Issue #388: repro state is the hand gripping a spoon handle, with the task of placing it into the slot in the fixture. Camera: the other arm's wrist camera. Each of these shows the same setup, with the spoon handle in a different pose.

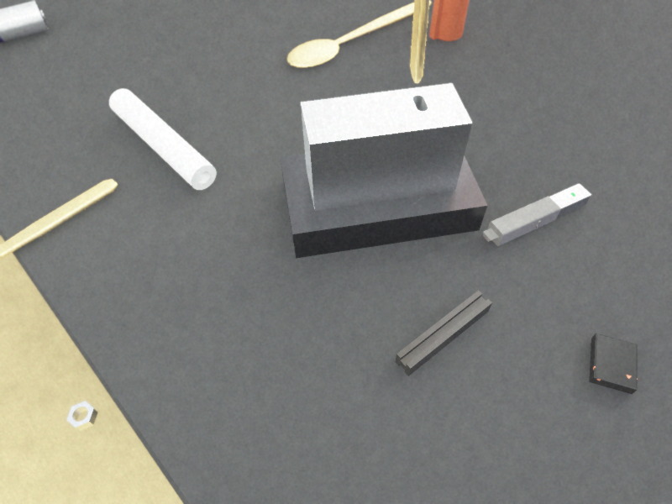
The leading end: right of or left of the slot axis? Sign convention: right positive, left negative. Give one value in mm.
-3.4
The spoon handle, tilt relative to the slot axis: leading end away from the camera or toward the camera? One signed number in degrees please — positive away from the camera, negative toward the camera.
1

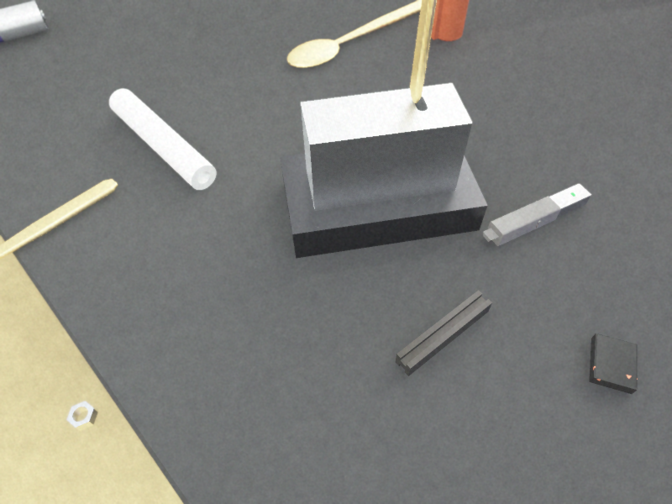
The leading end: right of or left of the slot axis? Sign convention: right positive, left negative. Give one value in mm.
-2.9
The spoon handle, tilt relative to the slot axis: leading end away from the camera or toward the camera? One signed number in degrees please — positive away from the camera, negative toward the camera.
-5

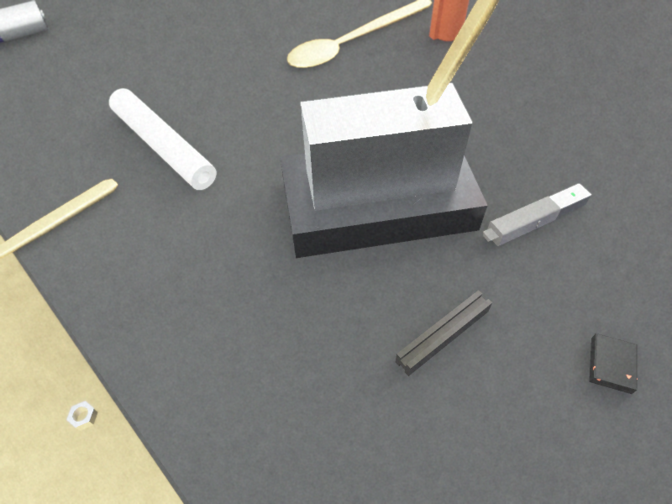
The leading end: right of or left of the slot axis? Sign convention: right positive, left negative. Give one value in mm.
3.7
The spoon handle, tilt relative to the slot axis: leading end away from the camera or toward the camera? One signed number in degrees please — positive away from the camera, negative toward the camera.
5

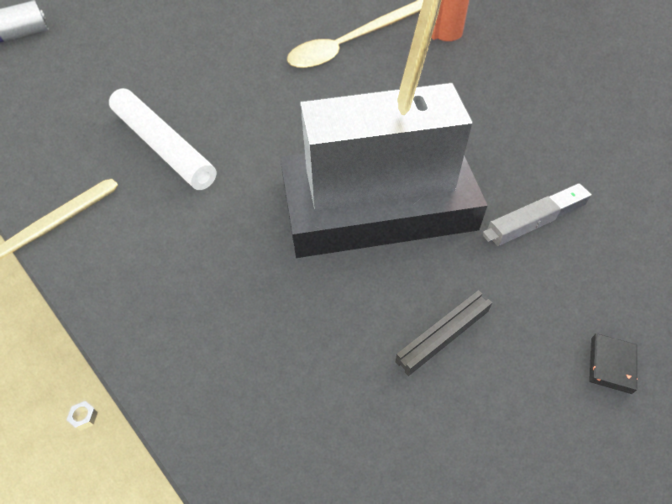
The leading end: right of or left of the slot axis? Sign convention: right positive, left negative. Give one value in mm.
-8.0
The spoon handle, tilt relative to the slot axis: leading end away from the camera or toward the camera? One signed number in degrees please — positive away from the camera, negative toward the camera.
-3

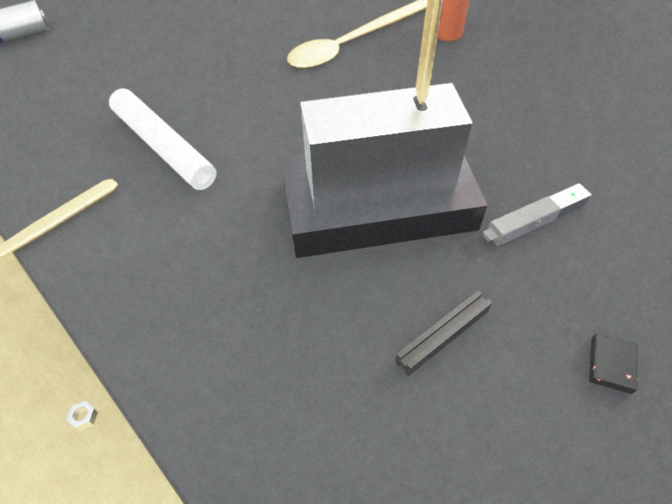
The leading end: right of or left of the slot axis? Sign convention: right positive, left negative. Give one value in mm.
0.0
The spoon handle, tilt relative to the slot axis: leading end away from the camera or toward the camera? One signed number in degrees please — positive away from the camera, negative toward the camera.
0

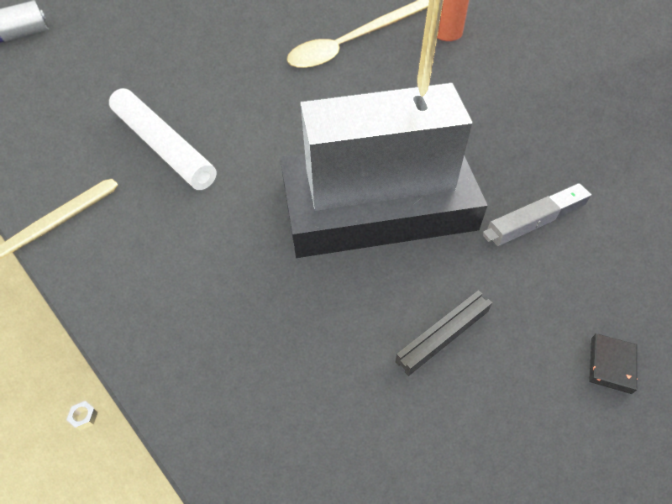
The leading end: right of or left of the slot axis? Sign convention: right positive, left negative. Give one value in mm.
-0.1
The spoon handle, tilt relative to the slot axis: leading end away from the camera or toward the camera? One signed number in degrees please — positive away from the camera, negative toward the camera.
2
